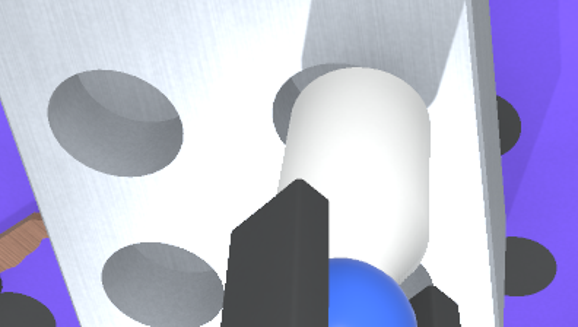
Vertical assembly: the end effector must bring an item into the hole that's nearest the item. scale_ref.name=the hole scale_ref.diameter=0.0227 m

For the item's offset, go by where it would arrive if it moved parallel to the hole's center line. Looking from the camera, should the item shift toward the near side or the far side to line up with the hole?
Far side

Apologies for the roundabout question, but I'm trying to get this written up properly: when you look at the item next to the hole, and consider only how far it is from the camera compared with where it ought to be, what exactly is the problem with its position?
It's too close to the camera

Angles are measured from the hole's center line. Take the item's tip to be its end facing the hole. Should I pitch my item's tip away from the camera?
No.

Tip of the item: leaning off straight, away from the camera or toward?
Away

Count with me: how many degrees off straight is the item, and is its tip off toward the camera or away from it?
4.6 degrees, away from the camera.

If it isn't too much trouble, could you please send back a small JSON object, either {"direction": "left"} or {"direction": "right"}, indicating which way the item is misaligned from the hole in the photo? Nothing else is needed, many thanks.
{"direction": "right"}

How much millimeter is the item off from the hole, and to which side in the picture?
2.9 mm to the right

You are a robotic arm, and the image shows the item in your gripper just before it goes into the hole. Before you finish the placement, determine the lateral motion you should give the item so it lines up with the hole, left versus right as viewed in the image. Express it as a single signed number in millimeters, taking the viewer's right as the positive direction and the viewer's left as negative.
-2.9 mm

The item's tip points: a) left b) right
a

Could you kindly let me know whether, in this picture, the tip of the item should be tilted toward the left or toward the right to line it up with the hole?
The tip should be tilted toward the right.
